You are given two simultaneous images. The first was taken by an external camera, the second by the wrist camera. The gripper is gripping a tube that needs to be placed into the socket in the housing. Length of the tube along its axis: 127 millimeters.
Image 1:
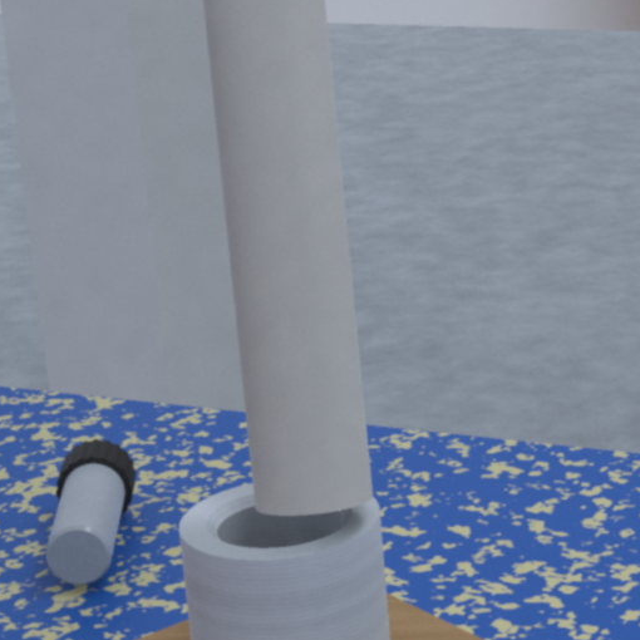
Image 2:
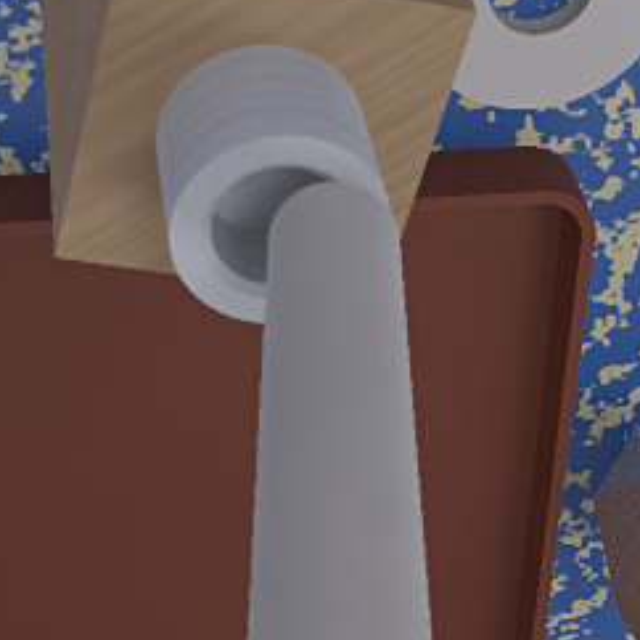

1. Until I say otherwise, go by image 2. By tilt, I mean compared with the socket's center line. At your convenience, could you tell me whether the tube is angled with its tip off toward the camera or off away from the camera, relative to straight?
Away

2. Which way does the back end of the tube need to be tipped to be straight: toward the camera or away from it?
The back end needs to be tipped away from the camera.

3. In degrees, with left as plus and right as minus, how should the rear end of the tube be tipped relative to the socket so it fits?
-6°

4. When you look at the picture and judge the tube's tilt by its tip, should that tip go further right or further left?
The tip should go further left.
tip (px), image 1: (314, 501)
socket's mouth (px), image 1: (279, 517)
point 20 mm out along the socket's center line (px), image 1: (265, 366)
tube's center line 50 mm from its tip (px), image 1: (273, 94)
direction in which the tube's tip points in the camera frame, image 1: [0.09, 0.99, 0.13]
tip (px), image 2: (333, 241)
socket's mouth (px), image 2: (281, 232)
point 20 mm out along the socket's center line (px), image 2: (304, 340)
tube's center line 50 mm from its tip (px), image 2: (337, 491)
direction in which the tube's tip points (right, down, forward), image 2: [-0.01, -0.51, 0.86]
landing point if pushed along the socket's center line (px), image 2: (330, 226)
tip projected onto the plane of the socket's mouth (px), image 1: (316, 524)
